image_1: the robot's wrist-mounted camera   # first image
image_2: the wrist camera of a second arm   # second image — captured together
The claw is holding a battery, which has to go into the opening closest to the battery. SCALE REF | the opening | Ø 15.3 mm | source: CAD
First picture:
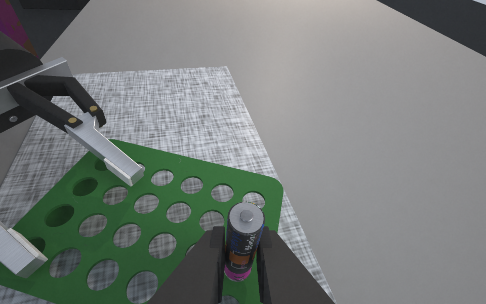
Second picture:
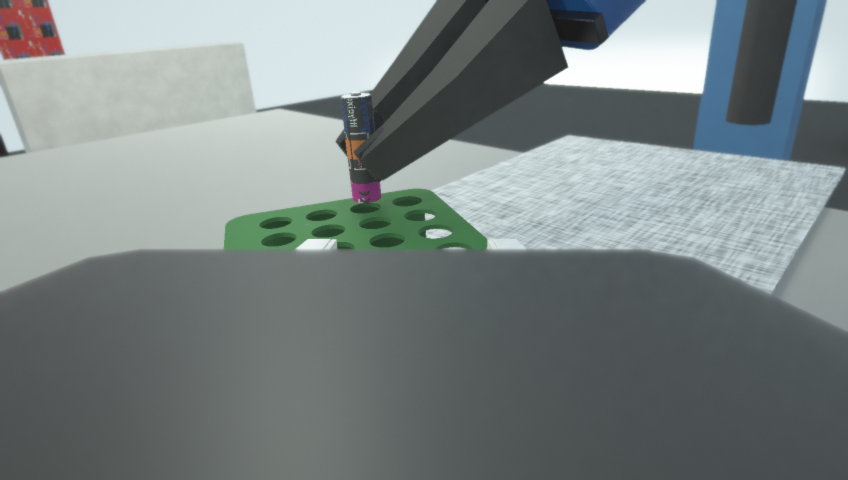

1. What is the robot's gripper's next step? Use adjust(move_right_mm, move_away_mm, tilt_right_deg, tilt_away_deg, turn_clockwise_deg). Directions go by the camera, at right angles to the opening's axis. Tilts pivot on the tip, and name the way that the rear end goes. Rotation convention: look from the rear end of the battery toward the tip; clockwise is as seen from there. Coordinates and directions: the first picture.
adjust(0.0, 1.5, 0, 0, 0)
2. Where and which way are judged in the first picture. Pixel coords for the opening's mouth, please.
(237, 266)
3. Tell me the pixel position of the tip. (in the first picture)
(237, 266)
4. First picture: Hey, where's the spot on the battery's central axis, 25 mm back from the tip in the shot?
(241, 245)
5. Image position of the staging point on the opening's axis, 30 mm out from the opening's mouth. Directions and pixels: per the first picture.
(241, 242)
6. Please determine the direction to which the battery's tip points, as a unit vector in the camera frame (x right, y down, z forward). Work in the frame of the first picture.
[-0.08, 0.70, 0.71]
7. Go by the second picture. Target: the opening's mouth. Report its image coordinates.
(365, 208)
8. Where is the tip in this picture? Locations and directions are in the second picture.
(367, 198)
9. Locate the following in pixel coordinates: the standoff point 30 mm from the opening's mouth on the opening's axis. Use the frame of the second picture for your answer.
(358, 148)
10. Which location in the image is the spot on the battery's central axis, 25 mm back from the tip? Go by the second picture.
(361, 149)
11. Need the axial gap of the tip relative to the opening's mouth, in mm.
4.6
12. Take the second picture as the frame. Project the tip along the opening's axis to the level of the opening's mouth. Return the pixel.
(368, 207)
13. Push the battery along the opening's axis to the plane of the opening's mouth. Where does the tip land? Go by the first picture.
(236, 269)
